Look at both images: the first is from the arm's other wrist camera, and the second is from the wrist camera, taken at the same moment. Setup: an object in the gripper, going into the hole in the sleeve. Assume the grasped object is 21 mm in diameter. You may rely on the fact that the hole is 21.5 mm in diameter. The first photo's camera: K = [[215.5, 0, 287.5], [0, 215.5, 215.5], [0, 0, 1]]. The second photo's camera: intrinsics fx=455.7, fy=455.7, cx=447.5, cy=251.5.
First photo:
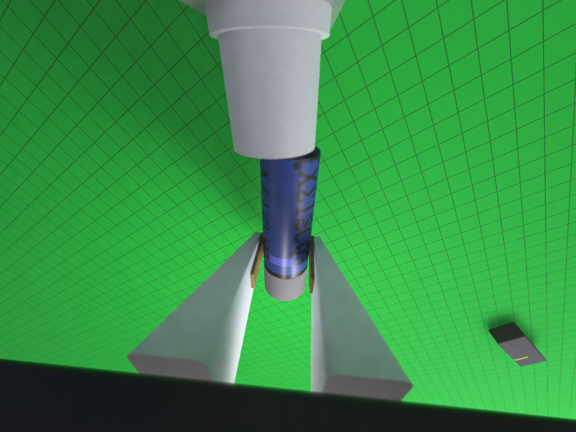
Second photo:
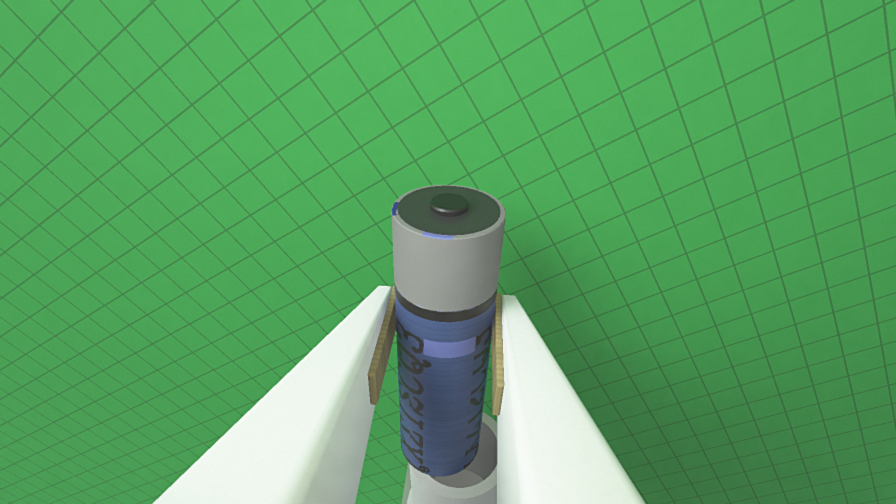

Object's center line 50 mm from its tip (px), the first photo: (286, 255)
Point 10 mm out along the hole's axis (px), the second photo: (459, 424)
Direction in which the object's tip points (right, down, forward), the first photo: [0.03, -0.83, -0.55]
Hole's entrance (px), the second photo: (458, 448)

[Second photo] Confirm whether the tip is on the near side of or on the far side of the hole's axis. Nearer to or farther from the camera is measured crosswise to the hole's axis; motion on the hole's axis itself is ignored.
Far side

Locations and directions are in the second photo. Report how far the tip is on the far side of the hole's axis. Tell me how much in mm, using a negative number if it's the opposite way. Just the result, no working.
1.8
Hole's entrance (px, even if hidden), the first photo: (274, 146)

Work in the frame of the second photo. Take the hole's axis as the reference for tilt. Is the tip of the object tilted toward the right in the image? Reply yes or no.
no
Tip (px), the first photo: (290, 148)
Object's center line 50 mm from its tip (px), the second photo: (445, 293)
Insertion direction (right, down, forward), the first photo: [-0.01, -0.84, -0.55]
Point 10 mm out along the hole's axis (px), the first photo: (275, 174)

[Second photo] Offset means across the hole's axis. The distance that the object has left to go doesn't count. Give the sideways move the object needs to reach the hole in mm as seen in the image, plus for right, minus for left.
+5.1 mm
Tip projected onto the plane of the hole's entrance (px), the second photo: (439, 442)
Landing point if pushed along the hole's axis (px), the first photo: (290, 145)
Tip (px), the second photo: (439, 439)
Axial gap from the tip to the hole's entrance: 1.1 mm

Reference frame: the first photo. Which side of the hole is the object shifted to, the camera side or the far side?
The far side, 0.9 mm.

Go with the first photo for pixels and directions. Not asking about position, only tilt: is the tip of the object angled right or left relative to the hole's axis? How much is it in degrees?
Right, 2°
